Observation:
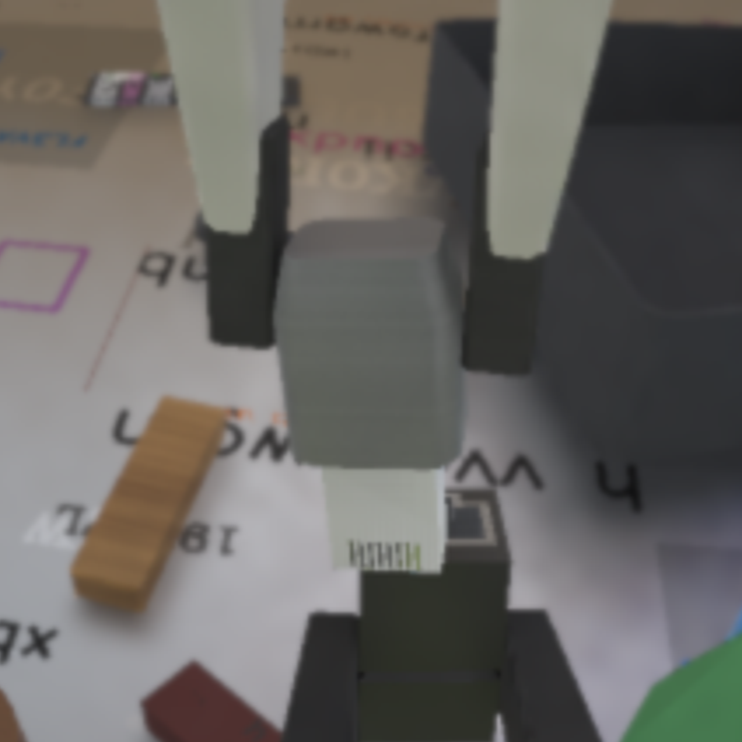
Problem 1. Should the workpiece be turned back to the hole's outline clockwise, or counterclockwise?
counterclockwise

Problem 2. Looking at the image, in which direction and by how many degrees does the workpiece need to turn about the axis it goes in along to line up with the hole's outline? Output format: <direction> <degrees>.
counterclockwise 10

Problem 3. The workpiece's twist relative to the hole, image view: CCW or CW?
CW

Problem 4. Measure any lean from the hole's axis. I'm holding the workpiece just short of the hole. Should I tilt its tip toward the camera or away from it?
Toward the camera.

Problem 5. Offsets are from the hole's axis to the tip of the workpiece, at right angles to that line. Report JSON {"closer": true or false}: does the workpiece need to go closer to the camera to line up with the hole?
{"closer": false}

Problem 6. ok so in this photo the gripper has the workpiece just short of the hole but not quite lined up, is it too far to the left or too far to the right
too far to the left

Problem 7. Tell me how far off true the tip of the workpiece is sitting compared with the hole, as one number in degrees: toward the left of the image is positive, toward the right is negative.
-4°
